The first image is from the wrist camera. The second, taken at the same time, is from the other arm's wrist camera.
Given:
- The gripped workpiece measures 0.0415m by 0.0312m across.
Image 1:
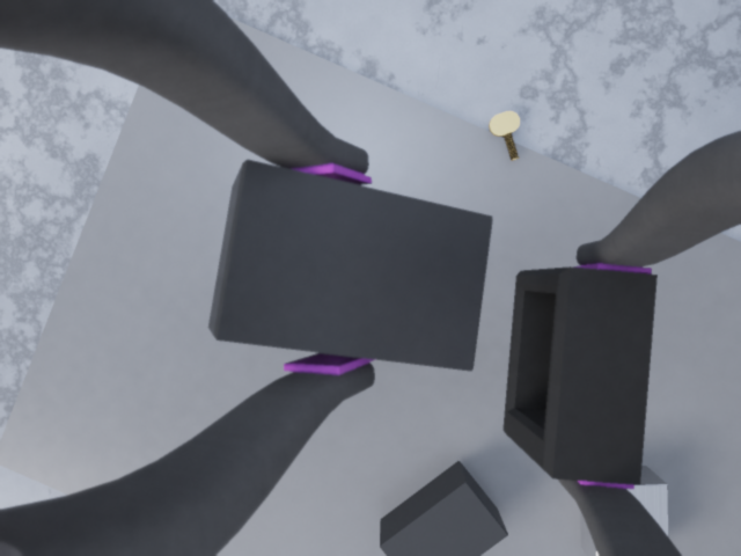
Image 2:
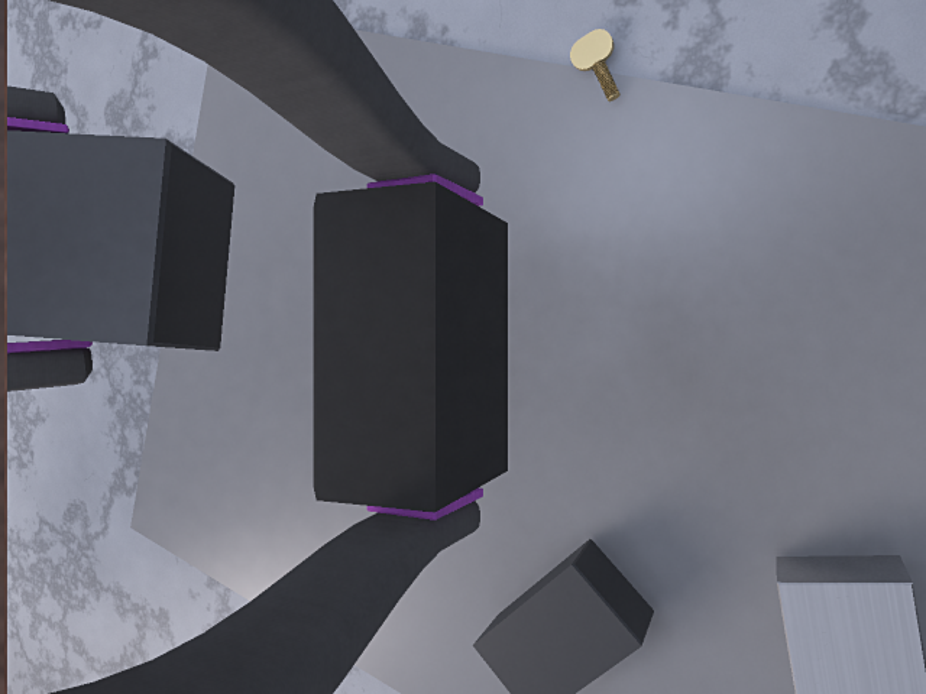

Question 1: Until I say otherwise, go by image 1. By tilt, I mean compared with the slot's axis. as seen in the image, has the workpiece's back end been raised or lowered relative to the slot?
it's been raised.
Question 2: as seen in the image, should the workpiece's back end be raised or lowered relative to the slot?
it should be lowered.
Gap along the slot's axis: 29.9 mm
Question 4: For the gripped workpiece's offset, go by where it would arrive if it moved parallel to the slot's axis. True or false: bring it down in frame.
True
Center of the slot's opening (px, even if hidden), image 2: [361, 337]
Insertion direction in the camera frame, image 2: [0.93, 0.00, -0.37]
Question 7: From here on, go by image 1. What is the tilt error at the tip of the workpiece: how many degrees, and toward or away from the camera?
17° away from the camera
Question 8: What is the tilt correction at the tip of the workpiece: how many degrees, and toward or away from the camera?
17° toward the camera
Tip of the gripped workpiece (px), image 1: [456, 293]
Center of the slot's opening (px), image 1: [529, 354]
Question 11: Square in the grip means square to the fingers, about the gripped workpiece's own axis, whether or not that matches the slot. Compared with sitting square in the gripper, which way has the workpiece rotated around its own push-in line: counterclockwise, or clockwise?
It has rotated counterclockwise, by 2 degrees.
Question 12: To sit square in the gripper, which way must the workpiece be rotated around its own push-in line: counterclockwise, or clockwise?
It must be rotated clockwise, by 2 degrees.
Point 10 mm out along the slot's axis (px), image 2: [324, 338]
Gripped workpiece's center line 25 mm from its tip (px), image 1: [377, 279]
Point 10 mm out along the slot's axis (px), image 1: [499, 352]
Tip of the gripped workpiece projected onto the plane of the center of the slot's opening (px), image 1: [557, 302]
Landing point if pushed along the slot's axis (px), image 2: [313, 248]
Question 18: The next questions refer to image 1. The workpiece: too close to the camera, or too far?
Too close
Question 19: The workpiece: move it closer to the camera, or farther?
Farther
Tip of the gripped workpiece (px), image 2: [198, 255]
